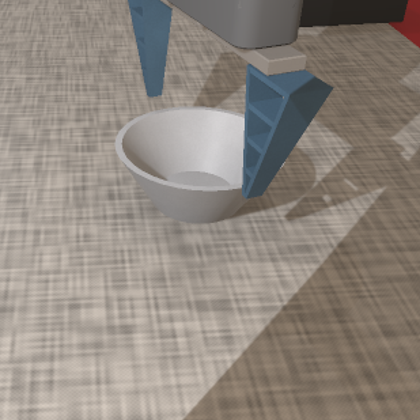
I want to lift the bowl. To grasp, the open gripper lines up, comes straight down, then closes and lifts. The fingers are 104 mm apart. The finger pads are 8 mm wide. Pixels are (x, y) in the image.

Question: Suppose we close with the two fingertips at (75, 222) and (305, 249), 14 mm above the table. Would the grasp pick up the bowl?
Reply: No
